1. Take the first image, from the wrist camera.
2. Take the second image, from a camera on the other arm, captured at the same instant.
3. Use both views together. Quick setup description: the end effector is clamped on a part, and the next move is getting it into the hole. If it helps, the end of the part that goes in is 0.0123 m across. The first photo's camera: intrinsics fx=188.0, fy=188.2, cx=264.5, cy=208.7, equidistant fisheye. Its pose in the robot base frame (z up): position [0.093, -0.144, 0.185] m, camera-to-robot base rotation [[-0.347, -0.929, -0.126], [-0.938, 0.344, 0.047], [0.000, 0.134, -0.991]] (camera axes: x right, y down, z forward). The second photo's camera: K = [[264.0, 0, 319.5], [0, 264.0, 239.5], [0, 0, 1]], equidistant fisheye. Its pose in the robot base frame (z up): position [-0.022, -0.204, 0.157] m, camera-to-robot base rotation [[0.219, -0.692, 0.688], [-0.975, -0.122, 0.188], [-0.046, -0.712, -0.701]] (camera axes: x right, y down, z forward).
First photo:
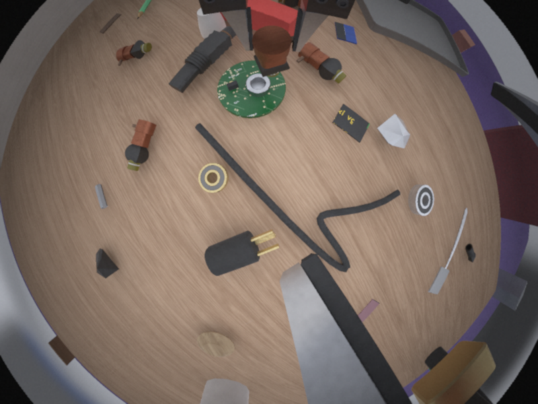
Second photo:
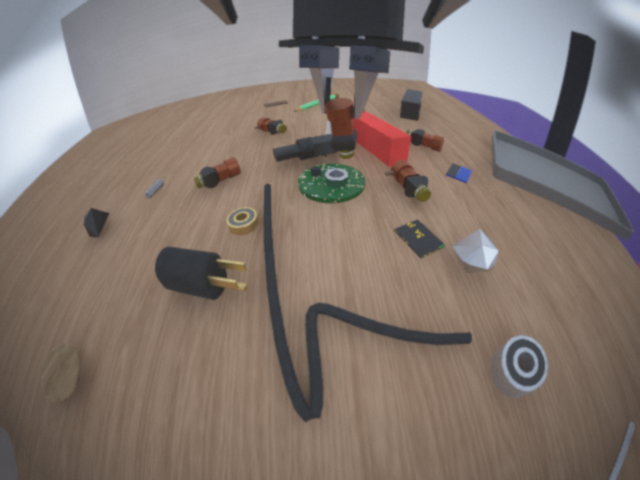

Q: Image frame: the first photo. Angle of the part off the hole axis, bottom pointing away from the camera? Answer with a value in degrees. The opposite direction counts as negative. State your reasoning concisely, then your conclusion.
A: If it were straight, the part would be seen about 35° from end-on
It's seen about 22° from end-on
Its back end leans 35 - 22 = 13° towards the camera, so its bottom points away from the camera
Answer: 13

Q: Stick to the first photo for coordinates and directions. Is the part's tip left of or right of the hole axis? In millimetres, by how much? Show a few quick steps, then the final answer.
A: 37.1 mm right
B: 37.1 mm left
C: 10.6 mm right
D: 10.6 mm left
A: Bottom at (271, 70), hole at (258, 82)
Gap along the axis ≈ 21.6 mm
Pushed straight in, it lands at (270, 83)
Its miss has a component of 12.7 px right
Scale that way ≈ 1.2 px/mm
Offset = 12.7 / 1.2 = 10.6 mm
Answer: C

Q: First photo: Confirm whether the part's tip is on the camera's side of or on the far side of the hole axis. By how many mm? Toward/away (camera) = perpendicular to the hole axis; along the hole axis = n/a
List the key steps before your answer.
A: The first photo: bottom at (271, 70), hole at (258, 82)
The second photo: bottom at (346, 154), hole at (336, 173)
Let g be the gap along the axis, d the offset away from the first photo's camera, and s the offset to the right in the first photo
s ≈ 10.5 mm
In the first photo it looks 9.6 mm out along the axis: 0.51 g + 0.86 d - 0.05 s = 9.6
In the second photo it looks 15.5 mm out along the axis: 0.86 g + 0.44 d - 0.25 s = 15.5
Solving: g = 21.6 mm, d = -1.0 mm
Answer: camera's side, 1.0 mm
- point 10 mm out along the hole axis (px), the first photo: (257, 76)
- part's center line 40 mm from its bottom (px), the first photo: (271, 45)
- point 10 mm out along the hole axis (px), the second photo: (336, 163)
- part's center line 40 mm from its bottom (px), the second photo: (339, 111)
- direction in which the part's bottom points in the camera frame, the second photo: [0.19, 0.57, 0.80]
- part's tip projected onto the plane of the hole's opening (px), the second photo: (346, 177)
